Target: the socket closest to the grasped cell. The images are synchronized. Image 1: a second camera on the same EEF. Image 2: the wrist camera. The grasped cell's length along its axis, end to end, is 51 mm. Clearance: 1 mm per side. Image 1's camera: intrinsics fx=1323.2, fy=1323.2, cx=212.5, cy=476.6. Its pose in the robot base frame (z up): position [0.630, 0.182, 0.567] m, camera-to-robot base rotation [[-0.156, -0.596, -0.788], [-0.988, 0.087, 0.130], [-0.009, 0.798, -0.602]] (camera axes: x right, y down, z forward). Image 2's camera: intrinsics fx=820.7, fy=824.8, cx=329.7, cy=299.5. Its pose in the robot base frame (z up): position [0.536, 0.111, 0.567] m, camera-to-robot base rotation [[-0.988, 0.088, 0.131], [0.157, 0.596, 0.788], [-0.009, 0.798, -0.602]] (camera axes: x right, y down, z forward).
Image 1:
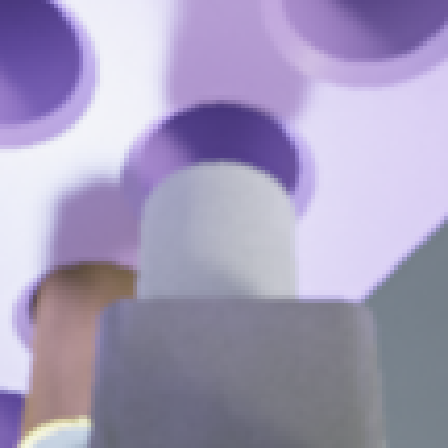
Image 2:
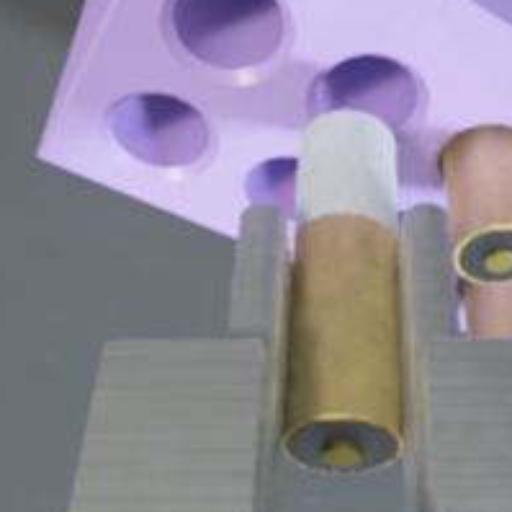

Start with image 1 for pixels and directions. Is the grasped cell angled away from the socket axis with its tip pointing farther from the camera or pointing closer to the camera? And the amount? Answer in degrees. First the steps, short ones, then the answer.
If it were straight, the grasped cell would be seen about 42° from end-on
It's seen about 41° from end-on
Its tail end leans 42 - 41 = 1° closer to the camera, so its tip points farther from the camera
=> Farther, 1°
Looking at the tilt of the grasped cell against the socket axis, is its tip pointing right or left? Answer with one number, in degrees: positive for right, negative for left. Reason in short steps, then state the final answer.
Tip at (219, 221)
10 mm back along its center line: (218, 297)
If it were straight, that would be at (218, 298)
The difference has a component of 0.4 px left
At about 11.32 px/mm, that's 0.4 / 11.32 = 0.0 mm
Its tail end leans asin(0.0 / 10) = 0° that way
=> 0
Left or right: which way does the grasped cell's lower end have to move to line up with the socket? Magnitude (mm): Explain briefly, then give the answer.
Tip at (219, 221), socket at (219, 180)
Gap along the axis ≈ 9.6 mm
Pushed straight in, it lands at (219, 154)
Its miss has a component of 0.3 px right
Scale that way ≈ 10.17 px/mm
Offset = 0.3 / 10.17 = 0.0 mm
=> 0.0 mm
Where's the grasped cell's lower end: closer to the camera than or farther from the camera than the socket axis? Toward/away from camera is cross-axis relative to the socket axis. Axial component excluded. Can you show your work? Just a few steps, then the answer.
Image 1: tip at (219, 221), socket at (219, 180)
Image 2: tip at (347, 145), socket at (367, 104)
Let g be the gap along the axis, d the offset away from image 1's camera, and s the offset to the right in image 1
s ≈ 0.0 mm
In image 1 it looks 3.7 mm out along the axis: 0.65 g + 0.76 d = 3.7
In image 2 it looks -3.3 mm across the axis (right is positive): 1.0 d + 0.06 s = -3.3
Solving: g = 9.6 mm, d = -3.3 mm
=> Closer
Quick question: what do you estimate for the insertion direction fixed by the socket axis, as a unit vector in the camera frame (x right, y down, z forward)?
[0.01, -0.80, 0.60]
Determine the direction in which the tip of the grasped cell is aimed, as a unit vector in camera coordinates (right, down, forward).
[0.01, -0.79, 0.61]
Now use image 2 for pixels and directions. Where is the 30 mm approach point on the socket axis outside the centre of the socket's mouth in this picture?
(371, 249)
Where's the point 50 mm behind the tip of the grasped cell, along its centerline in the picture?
(342, 448)
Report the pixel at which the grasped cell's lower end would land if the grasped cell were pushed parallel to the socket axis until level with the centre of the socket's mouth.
(346, 104)
